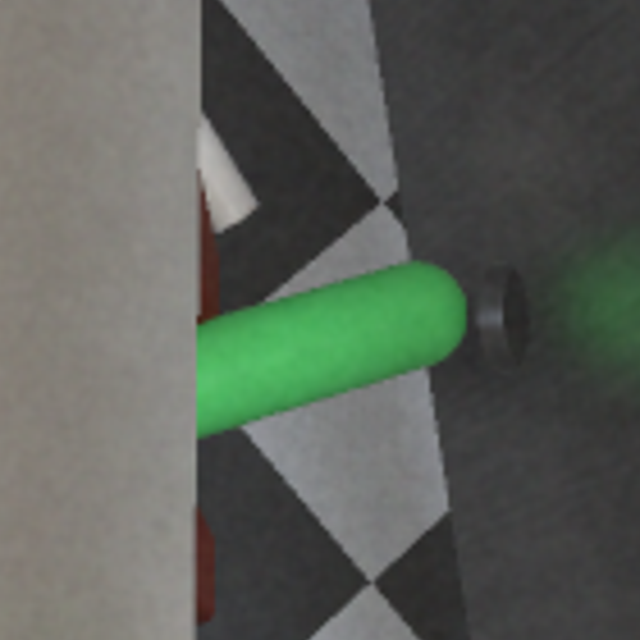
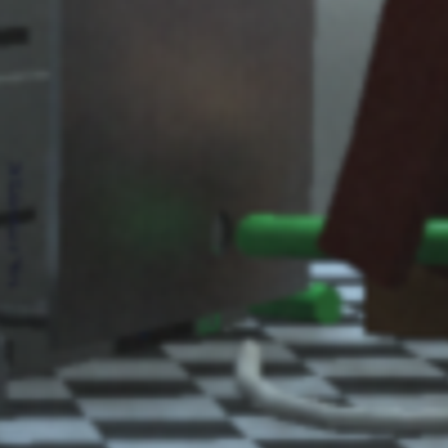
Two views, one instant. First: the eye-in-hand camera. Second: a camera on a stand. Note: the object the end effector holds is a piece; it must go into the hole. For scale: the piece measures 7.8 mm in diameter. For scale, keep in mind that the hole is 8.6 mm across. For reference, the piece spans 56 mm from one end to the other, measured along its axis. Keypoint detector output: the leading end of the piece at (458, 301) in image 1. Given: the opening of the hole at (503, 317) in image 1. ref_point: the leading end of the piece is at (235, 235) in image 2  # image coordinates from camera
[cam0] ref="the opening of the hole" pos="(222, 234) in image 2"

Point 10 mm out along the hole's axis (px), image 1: (381, 324)
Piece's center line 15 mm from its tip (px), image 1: (282, 355)
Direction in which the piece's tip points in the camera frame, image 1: [0.85, -0.33, 0.40]
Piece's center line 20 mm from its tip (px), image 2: (341, 239)
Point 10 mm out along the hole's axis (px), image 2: (270, 237)
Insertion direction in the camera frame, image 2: [-0.94, -0.07, 0.34]
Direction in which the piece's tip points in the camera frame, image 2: [-0.99, -0.04, 0.14]
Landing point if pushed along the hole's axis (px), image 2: (219, 234)
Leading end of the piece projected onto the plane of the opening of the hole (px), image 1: (500, 299)

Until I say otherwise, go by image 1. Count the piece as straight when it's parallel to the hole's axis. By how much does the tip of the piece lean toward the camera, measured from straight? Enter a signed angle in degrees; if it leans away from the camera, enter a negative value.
-3.3°

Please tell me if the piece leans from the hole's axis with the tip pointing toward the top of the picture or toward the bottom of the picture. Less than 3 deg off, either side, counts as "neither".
Up

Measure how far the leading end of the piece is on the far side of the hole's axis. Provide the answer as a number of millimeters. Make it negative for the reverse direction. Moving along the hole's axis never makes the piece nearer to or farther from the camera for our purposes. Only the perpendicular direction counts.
0.3
